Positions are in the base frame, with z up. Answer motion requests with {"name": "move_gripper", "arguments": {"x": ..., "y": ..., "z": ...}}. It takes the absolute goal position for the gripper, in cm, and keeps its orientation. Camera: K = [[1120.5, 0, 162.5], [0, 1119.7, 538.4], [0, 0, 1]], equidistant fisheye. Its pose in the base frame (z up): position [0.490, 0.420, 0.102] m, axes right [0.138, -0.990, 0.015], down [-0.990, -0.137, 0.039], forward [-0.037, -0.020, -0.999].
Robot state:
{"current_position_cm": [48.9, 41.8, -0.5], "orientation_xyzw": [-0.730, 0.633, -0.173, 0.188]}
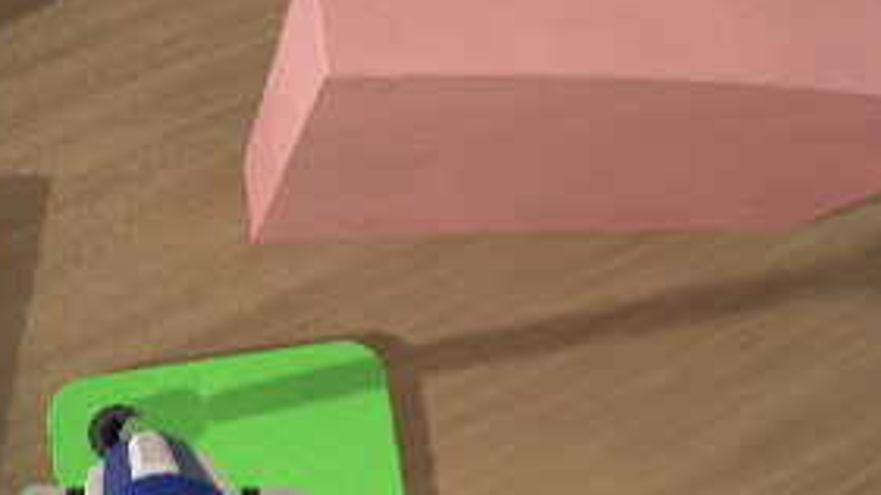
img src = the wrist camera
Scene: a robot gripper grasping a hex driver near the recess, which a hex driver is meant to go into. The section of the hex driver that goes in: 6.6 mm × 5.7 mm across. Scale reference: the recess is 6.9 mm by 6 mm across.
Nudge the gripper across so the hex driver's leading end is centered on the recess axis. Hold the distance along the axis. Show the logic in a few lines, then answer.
Now at [48.9, 41.8, -0.5]
Move by [-0.1, 0.4, 0.0]
x: 48.9 - 0.1 = 48.8
y: 41.8 + 0.4 = 42.2
z: -0.5 + 0.0 = -0.5
Answer: {"name": "move_gripper", "arguments": {"x": 48.8, "y": 42.2, "z": -0.5}}
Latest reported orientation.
[-0.730, 0.633, -0.173, 0.188]
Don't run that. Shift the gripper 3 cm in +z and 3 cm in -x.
{"name": "move_gripper", "arguments": {"x": 45.9, "y": 41.8, "z": 2.5}}
